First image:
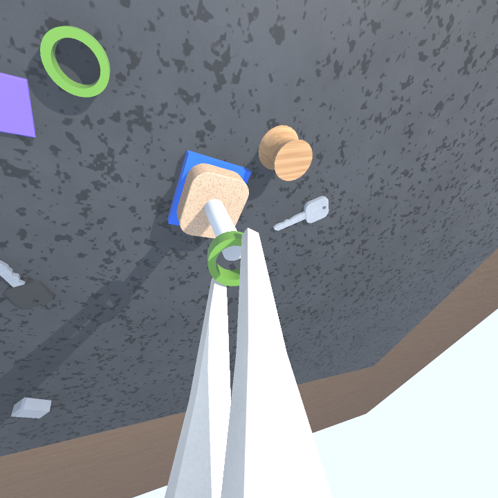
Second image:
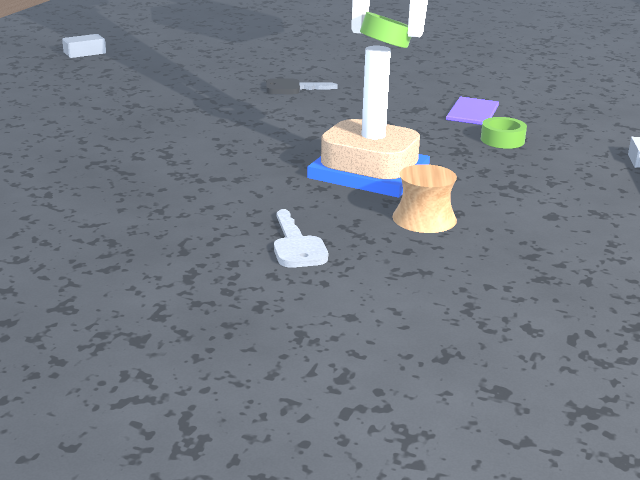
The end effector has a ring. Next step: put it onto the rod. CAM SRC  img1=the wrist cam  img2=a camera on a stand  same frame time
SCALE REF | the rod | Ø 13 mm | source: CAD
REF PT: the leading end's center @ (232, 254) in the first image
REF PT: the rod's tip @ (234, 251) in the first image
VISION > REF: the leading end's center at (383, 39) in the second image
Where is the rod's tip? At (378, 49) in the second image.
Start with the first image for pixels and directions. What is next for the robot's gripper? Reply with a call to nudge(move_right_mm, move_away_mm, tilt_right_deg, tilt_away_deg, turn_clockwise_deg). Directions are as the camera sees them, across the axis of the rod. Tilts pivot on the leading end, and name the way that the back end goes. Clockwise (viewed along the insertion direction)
nudge(1.6, 3.2, 4, 19, 0)
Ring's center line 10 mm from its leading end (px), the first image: (234, 263)
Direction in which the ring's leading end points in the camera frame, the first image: [-0.17, -0.41, 0.90]
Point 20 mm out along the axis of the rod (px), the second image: (380, 10)
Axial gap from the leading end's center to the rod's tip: 4.3 mm
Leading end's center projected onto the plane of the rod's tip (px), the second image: (383, 47)
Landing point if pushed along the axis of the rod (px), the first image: (230, 249)
